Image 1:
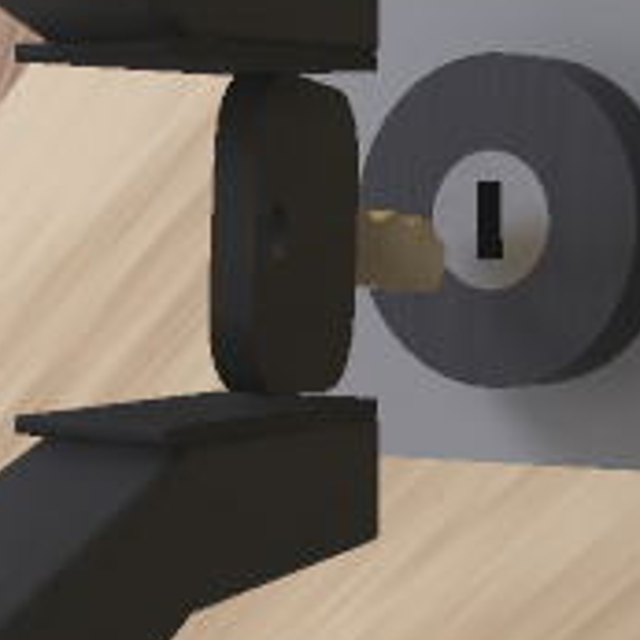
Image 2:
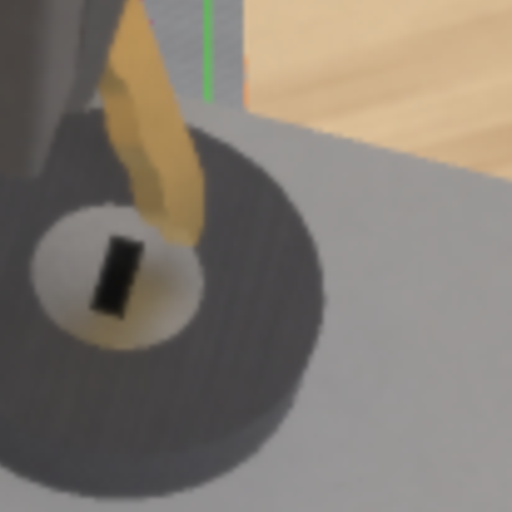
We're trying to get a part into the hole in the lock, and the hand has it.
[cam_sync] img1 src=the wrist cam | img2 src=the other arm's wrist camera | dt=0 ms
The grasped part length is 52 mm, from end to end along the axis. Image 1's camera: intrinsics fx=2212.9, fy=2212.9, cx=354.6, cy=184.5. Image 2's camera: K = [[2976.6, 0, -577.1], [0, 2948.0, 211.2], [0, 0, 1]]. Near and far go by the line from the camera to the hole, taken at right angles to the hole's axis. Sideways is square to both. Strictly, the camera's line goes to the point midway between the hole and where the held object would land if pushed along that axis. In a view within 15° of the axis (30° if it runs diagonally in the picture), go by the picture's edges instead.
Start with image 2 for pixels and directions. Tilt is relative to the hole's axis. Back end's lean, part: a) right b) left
b
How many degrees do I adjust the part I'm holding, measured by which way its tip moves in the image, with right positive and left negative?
-20°
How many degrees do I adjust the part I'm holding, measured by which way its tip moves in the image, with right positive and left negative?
-20°
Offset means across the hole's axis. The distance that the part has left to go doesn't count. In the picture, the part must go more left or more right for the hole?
More left
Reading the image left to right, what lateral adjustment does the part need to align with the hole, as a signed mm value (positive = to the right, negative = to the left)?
-3.9 mm
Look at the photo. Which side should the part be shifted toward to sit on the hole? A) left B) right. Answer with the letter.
A
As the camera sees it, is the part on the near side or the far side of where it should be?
the far side
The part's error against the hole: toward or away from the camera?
Away
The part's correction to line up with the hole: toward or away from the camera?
Toward
